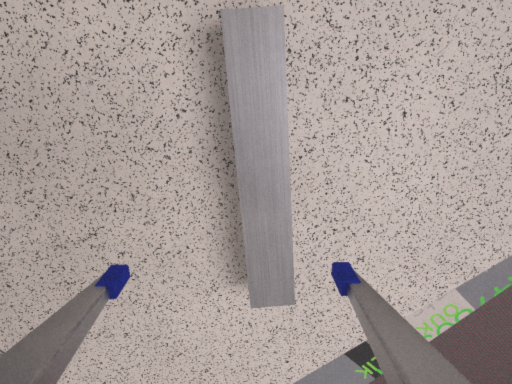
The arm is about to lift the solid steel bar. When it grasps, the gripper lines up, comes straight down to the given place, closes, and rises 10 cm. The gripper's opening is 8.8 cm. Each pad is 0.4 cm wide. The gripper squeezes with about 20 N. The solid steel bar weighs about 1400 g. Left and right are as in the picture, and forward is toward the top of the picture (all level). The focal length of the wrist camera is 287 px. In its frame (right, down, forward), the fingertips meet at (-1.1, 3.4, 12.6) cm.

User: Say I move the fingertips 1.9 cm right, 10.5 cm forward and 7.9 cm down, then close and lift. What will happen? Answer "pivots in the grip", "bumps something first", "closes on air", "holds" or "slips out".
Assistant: pivots in the grip

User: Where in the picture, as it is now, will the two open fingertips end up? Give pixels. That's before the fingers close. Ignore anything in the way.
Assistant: (189, 33) and (341, 35)

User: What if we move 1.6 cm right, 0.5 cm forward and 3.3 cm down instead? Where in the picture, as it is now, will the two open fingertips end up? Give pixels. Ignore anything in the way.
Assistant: (182, 226) and (344, 225)

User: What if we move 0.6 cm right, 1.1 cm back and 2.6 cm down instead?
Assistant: (163, 259) and (327, 257)
